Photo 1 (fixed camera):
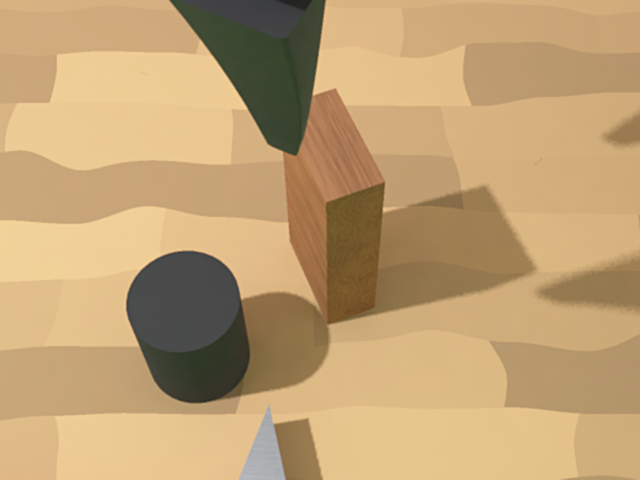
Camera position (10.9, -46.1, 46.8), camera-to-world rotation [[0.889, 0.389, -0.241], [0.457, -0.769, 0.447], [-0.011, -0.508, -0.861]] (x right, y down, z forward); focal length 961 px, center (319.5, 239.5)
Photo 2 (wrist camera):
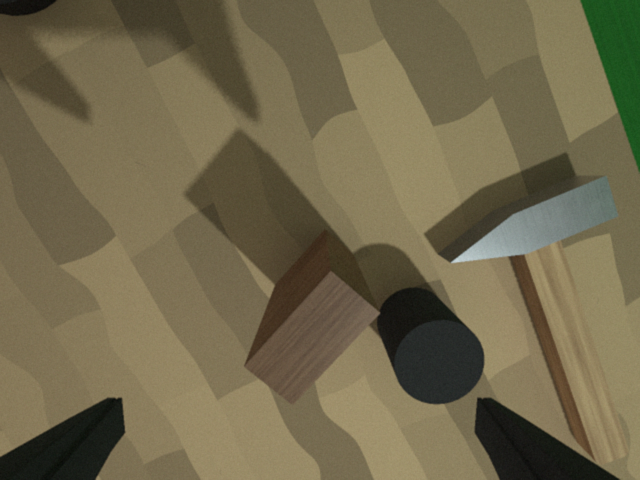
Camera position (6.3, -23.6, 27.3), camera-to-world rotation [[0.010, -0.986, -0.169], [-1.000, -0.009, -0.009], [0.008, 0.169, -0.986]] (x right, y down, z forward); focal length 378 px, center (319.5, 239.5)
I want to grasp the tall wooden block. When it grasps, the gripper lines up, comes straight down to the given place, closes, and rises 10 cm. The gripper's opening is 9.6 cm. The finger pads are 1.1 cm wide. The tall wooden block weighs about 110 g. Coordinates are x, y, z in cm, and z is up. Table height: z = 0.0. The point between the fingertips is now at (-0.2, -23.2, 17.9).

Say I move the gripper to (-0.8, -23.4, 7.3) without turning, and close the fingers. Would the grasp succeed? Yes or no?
Yes

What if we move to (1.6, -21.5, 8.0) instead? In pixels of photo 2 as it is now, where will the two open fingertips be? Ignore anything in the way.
(182, 266) and (366, 266)

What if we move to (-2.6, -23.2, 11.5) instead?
(199, 375) and (412, 375)

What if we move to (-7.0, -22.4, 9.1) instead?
(202, 427) and (382, 427)

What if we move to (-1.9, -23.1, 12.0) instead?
(193, 364) and (414, 364)
